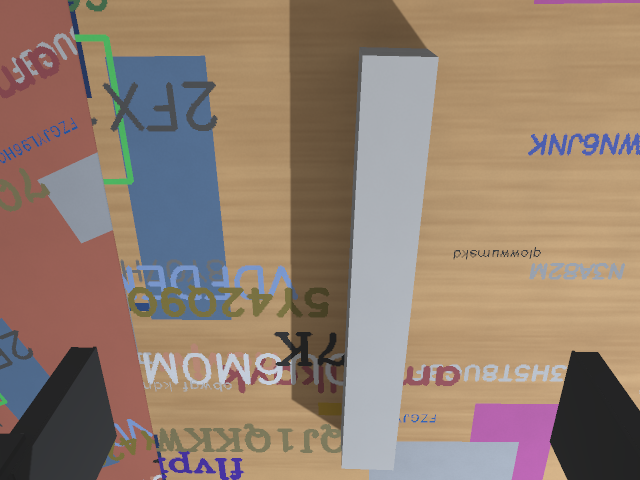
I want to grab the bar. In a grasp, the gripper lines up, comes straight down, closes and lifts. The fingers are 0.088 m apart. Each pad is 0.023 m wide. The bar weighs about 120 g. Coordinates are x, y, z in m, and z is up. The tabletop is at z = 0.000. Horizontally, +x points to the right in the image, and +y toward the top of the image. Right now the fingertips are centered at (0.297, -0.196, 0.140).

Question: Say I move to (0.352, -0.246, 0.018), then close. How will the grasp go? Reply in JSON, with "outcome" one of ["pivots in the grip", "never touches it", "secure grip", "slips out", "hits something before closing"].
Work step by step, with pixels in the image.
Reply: Open fingertips: (356, 290) and (559, 292)
Their height above the table: 0.018 m
Way in: a finger hits the bar at (357, 277).
Answer: {"outcome": "hits something before closing"}

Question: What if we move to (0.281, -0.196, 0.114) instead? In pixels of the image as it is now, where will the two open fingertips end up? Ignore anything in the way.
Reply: (80, 318) and (449, 321)

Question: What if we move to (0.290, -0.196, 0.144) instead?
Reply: (63, 406) and (530, 412)

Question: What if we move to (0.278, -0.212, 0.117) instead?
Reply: (79, 378) and (435, 382)

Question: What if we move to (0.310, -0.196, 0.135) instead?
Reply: (178, 378) and (615, 383)

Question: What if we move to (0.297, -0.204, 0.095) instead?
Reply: (172, 305) and (492, 307)
